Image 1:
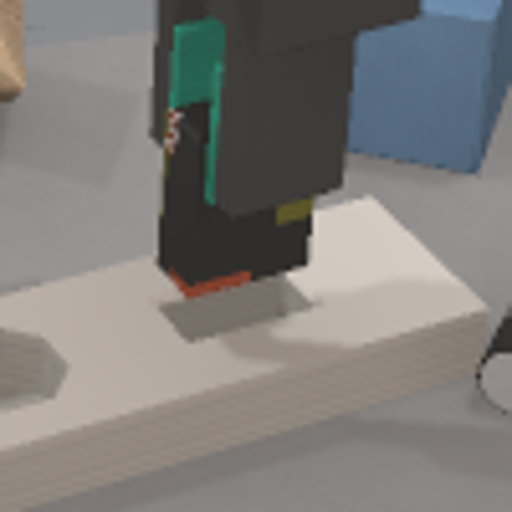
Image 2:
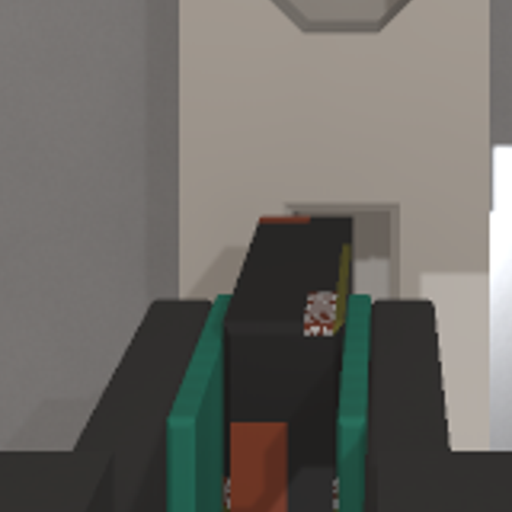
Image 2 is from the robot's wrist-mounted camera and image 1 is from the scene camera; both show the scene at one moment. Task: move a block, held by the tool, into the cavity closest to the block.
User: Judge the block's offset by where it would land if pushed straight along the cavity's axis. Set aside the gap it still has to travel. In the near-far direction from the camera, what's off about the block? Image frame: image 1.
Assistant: It's too near the camera.

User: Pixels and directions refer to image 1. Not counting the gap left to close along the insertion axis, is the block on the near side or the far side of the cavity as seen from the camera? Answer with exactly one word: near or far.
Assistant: near

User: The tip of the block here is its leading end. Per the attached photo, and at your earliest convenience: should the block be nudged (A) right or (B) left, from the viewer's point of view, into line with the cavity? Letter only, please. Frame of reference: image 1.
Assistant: A

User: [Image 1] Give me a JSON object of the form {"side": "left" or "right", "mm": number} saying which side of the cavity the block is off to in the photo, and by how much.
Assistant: {"side": "left", "mm": 1.2}
